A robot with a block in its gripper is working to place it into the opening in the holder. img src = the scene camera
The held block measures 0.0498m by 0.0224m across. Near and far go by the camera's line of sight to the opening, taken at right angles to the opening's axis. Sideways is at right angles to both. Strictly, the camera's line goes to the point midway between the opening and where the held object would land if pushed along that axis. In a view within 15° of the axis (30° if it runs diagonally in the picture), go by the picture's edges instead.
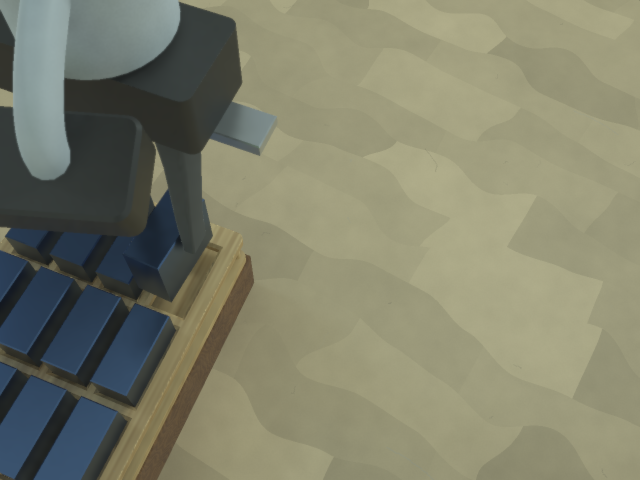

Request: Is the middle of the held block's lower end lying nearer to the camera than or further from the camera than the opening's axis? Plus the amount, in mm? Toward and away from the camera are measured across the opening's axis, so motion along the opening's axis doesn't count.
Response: 4.6 mm further

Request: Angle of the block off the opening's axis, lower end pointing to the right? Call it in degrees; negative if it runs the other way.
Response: 0.0

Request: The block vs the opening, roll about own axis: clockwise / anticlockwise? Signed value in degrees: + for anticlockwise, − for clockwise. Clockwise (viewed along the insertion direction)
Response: -3.3

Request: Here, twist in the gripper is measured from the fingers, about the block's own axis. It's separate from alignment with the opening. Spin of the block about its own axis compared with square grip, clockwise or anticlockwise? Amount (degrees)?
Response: 3.3° clockwise
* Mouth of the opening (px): [184, 275]
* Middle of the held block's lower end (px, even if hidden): [176, 261]
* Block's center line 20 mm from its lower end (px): [171, 246]
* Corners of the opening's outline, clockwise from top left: [186, 236], [218, 248], [182, 317], [148, 303]
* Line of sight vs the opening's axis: 27.6°
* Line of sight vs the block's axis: 28.8°
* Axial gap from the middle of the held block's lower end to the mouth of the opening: 11.2 mm
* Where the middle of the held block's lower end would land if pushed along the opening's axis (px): [179, 270]
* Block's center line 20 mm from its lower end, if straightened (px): [171, 246]
